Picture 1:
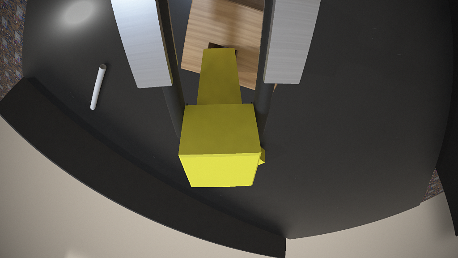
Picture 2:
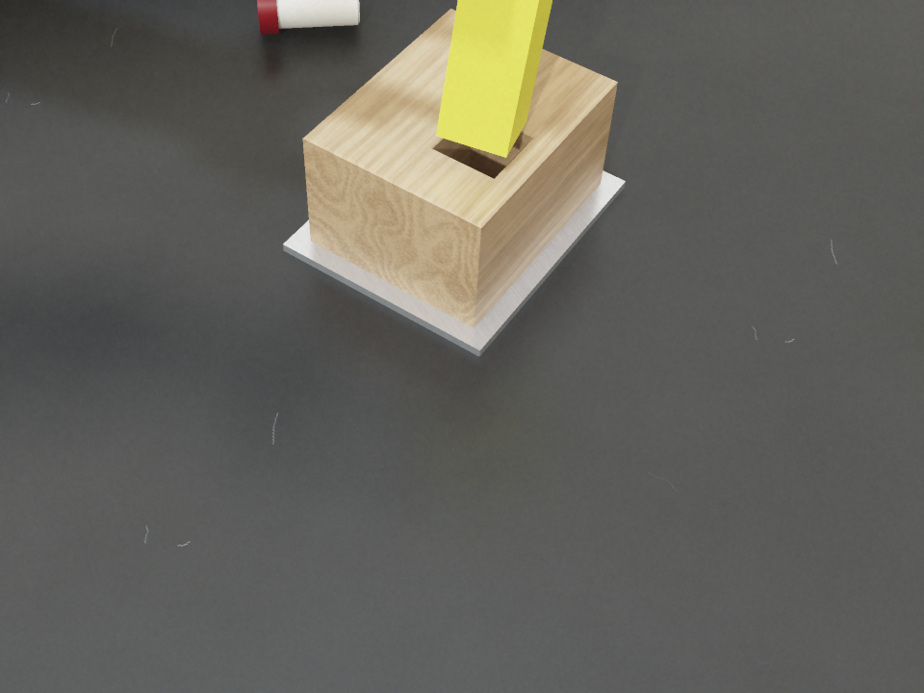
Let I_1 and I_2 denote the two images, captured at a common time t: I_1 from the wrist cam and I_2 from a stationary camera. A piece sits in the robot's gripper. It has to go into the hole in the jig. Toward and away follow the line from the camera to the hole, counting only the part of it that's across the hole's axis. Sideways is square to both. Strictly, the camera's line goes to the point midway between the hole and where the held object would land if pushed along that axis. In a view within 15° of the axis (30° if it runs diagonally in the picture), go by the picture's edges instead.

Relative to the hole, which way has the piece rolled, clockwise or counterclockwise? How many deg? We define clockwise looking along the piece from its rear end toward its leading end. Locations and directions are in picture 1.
Counterclockwise, 15°
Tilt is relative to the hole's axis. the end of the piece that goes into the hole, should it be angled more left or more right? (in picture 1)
right
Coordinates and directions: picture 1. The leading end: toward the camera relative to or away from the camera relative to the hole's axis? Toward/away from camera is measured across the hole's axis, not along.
Toward
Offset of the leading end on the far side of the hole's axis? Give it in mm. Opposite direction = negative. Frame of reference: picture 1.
-1.0
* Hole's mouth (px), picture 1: x=220, y=58
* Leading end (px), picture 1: x=219, y=61
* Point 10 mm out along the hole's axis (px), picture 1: x=218, y=63
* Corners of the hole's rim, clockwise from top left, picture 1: x=209, y=42, x=238, y=50, x=230, y=74, x=203, y=66
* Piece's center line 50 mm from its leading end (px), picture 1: x=219, y=93
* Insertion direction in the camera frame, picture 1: [0.13, -0.73, 0.67]
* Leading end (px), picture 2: x=481, y=128
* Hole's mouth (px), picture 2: x=483, y=142
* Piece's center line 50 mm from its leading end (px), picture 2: x=503, y=17
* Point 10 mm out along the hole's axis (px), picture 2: x=484, y=123
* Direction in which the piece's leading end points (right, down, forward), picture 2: [-0.15, 0.73, 0.67]
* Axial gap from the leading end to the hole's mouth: 6.9 mm
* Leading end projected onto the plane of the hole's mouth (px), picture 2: x=481, y=141
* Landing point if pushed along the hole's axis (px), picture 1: x=220, y=58
